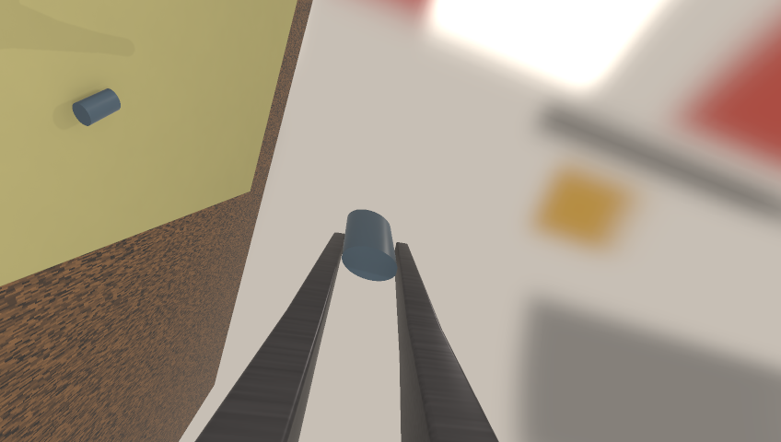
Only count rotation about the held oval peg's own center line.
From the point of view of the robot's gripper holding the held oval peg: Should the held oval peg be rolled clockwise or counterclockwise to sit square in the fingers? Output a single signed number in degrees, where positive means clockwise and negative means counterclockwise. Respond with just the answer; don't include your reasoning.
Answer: -15

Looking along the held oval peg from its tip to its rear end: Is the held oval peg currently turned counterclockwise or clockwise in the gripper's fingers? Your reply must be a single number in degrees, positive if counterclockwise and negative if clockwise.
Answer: 15
